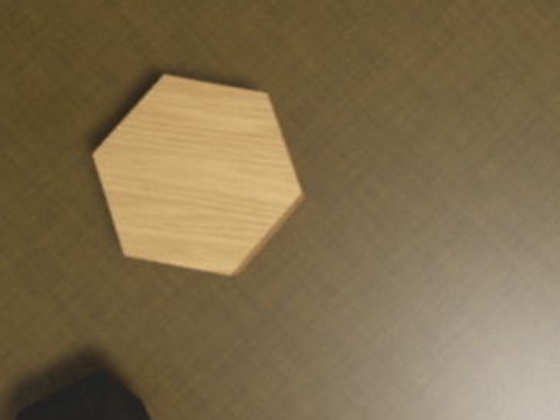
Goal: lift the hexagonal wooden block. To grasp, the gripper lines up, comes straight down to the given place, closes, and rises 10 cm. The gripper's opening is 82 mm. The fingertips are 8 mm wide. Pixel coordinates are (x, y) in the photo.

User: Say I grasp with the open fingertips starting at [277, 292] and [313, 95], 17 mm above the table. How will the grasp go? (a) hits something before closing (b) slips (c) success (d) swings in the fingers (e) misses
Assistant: b
